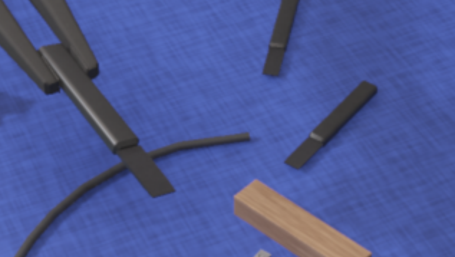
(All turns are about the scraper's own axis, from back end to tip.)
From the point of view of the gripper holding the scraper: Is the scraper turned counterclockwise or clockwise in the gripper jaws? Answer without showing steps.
counterclockwise

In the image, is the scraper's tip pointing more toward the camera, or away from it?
toward

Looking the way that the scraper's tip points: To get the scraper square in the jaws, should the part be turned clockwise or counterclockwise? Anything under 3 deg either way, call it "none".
clockwise

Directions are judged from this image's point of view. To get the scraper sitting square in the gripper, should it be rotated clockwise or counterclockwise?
counterclockwise

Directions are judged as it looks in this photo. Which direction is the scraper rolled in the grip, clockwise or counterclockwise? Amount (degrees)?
clockwise, 14 deg
